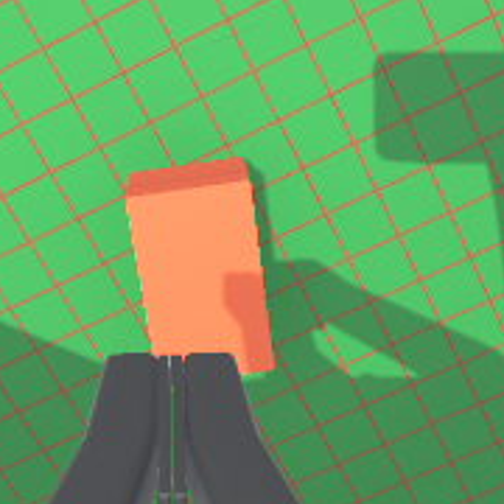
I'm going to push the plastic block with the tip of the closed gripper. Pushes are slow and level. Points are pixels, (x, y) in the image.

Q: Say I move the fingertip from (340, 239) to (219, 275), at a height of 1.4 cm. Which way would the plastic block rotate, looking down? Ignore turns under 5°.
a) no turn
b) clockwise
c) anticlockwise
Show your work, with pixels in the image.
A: In the image, it goes mostly left.
The center of mass is at (200, 270). Projected to the push's height, it's at (201, 277).
The push's line passes through the center of mass.
Pushing left, through the center of mass, slides it with almost no turn.
Answer: a
